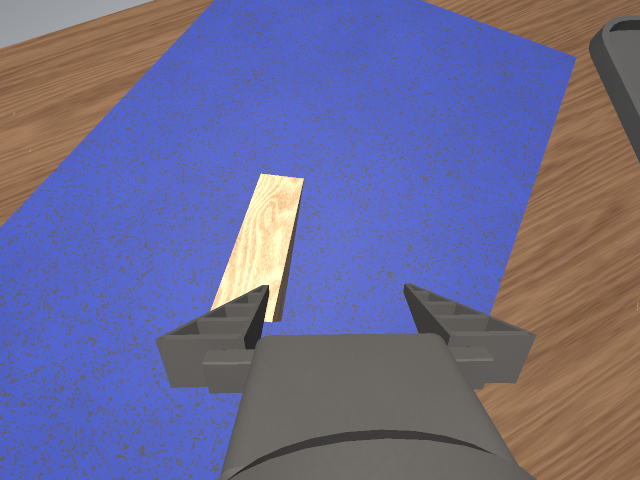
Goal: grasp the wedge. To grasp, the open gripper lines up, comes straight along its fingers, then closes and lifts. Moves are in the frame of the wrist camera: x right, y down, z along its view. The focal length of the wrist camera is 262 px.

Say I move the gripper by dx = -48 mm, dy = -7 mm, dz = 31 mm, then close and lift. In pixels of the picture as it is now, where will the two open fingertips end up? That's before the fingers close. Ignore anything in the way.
[202, 268] and [311, 268]

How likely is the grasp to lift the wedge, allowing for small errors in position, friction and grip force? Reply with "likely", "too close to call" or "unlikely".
likely

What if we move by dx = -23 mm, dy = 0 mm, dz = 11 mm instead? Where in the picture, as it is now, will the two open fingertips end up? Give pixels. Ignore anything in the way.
[231, 285] and [355, 284]

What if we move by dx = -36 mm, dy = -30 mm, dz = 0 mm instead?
[198, 230] and [334, 229]

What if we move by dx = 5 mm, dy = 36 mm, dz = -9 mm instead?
[275, 369] and [419, 367]

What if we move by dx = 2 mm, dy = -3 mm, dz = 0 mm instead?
[273, 283] and [408, 282]

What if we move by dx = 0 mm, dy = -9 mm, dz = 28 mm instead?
[278, 265] and [389, 264]

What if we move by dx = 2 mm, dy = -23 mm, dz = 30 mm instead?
[281, 243] and [391, 242]

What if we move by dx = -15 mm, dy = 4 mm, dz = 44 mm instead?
[259, 282] and [360, 281]
